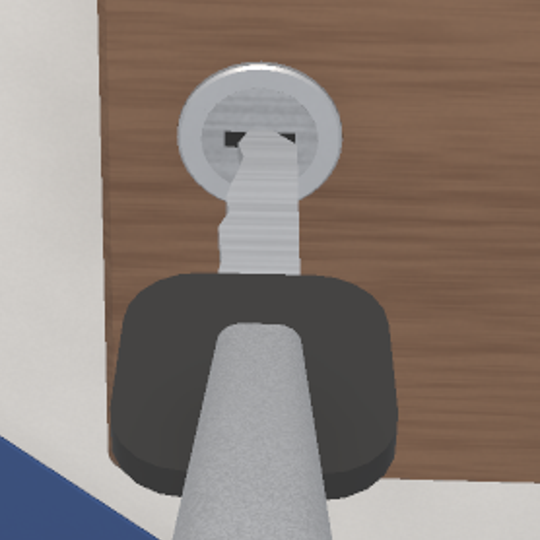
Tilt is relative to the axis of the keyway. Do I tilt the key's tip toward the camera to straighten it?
No.
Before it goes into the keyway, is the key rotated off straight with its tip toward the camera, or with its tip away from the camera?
It's rotated with its tip toward the camera.
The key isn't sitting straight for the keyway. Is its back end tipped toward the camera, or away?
Away
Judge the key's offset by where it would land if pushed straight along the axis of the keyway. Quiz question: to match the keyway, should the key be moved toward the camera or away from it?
Away from it
